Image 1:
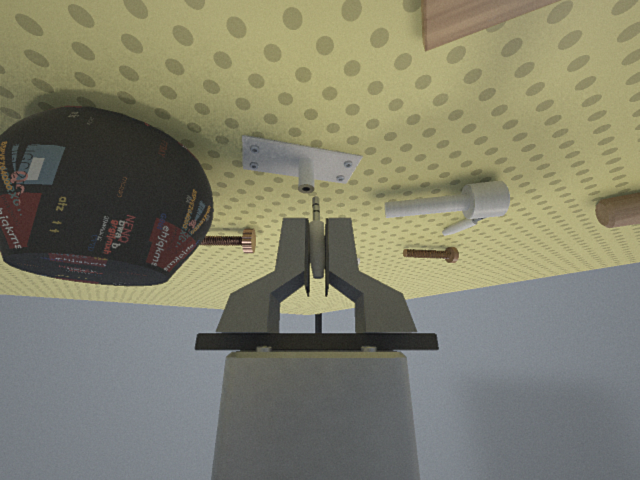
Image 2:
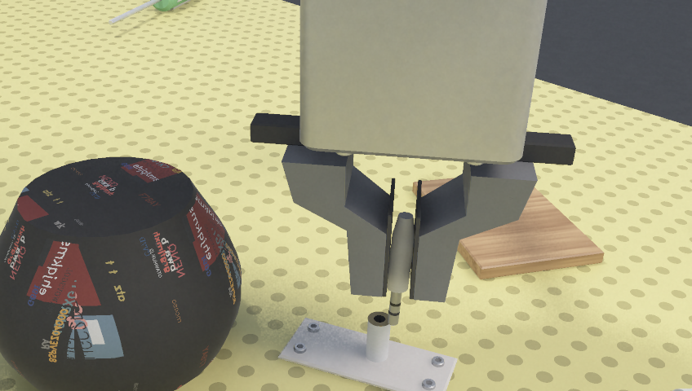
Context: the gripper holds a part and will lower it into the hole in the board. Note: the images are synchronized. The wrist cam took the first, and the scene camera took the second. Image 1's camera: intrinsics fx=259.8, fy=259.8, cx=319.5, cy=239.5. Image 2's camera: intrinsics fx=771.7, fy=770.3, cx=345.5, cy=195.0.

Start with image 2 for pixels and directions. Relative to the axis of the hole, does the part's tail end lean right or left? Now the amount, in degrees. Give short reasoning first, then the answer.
Leading end at [392, 323]
30 mm back along its center line: [402, 242]
If it were straight, that would be at [400, 243]
The difference has a component of 2.3 px right
At about 3.35 px/mm, that's 2.3 / 3.35 = 0.7 mm
Its tail end leans asin(0.7 / 30) = 1° that way, so its leading end points left
So: Right, 1 degree

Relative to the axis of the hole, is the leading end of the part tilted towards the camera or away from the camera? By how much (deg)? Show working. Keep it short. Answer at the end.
Leading end at [392, 323]
30 mm back along its center line: [402, 242]
If it were straight, that would be at [400, 243]
The difference has a component of 1.2 px away from the camera
At about 1.75 px/mm, that's 1.2 / 1.75 = 0.7 mm
Its tail end leans asin(0.7 / 30) = 1° that way, so its leading end points towards the camera
So: Towards, 1 degree

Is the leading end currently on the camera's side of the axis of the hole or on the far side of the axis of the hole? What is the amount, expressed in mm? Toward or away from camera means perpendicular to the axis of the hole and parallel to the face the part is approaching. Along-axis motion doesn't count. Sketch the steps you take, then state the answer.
Image 2: leading end at [392, 323], hole at [379, 318]
Image 1: leading end at [315, 197], hole at [306, 188]
Let g be the gap along the axis, d the offset away from image 2's camera, and s the offset to the right in image 2
s ≈ 4.3 mm
In image 2 it looks -1.0 mm out along the axis: 0.8 g + 0.61 d - 0.01 s = -1.0
In image 1 it looks 3.9 mm out along the axis: 0.84 g - 0.55 d - 0.03 s = 3.9
Solving: g = 2.0 mm, d = -4.2 mm
So: Camera's side, 4.2 mm
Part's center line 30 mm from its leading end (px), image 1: [317, 256]
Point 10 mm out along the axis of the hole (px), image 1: [306, 207]
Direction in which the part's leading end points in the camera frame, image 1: [-0.04, -0.92, 0.40]
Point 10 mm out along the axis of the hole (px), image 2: [381, 293]
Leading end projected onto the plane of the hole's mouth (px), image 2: [392, 328]
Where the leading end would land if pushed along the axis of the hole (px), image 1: [315, 193]

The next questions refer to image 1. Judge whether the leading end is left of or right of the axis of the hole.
Right

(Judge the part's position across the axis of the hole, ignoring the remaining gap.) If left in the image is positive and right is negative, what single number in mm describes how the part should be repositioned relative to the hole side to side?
+4.4 mm

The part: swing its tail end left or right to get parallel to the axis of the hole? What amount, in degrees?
Left, 1 degree

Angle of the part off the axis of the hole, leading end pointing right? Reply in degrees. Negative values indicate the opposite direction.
-1
